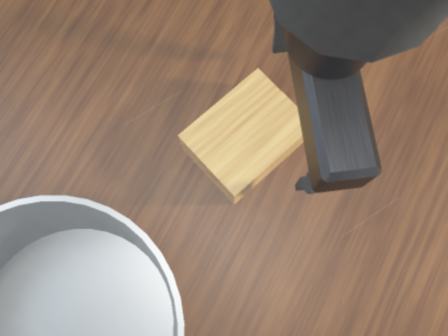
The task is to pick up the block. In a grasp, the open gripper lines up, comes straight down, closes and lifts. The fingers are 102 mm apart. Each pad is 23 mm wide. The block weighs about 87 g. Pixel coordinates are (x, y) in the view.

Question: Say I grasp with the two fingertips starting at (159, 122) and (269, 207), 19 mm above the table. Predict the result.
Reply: It's held firmly, and lifts cleanly.
